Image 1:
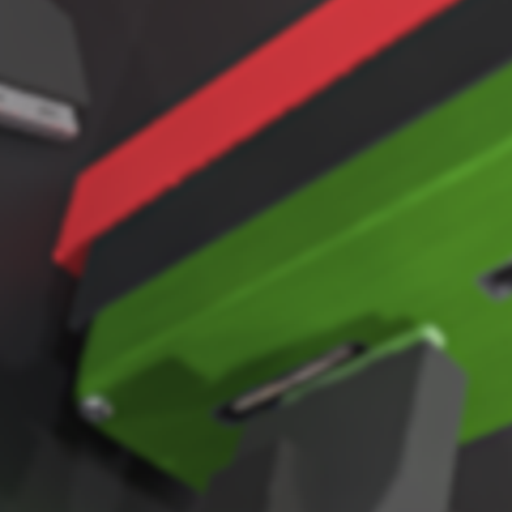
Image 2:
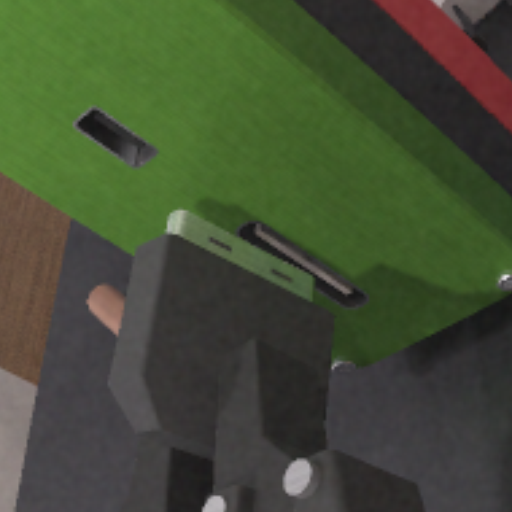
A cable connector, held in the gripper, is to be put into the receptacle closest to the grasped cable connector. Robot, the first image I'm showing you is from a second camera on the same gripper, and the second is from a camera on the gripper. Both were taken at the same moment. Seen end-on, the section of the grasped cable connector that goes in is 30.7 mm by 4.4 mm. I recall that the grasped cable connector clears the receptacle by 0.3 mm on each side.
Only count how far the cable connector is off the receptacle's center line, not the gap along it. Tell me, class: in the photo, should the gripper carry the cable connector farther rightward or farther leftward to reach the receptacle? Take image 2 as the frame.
It should carry it farther rightward.
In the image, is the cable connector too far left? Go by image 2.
Yes
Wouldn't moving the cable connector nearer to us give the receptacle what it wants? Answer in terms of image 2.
No
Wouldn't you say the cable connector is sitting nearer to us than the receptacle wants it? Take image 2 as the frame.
Yes
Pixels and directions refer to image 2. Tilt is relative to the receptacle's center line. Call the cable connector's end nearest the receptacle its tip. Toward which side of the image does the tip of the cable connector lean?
Right
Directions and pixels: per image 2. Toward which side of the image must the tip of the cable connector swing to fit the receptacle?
Left
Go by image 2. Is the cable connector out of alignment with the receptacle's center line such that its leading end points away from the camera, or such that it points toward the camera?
toward
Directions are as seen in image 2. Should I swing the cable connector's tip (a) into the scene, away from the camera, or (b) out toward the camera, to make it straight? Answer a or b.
a
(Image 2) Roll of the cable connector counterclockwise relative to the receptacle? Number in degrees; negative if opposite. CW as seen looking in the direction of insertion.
3
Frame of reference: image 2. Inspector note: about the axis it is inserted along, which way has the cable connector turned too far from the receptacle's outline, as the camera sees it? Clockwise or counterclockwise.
counterclockwise
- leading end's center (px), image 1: (359, 369)
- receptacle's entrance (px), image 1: (289, 385)
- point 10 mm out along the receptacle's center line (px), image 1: (286, 438)
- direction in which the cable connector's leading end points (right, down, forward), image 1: [0.24, -0.55, 0.80]
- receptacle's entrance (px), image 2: (305, 267)
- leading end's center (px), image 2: (245, 248)
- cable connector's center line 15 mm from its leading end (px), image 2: (233, 329)
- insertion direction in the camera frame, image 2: [0.05, -0.66, 0.75]
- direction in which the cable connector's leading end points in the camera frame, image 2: [0.14, -0.79, 0.59]
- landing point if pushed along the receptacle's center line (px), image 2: (245, 230)
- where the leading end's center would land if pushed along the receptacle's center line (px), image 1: (359, 348)
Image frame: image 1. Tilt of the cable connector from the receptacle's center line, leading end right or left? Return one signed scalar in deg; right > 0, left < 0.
11
